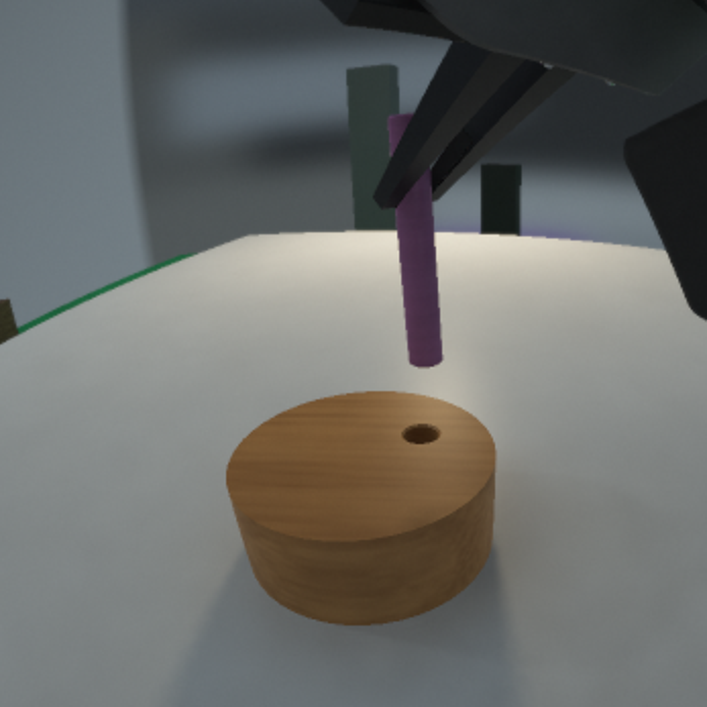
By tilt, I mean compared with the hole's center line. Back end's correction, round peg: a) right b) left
a
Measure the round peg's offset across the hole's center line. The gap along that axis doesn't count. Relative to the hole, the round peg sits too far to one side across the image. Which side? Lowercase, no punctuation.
right
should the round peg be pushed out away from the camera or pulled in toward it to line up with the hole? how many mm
pulled in toward the camera, 3.6 mm
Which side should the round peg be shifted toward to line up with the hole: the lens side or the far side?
the lens side
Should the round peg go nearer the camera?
Yes
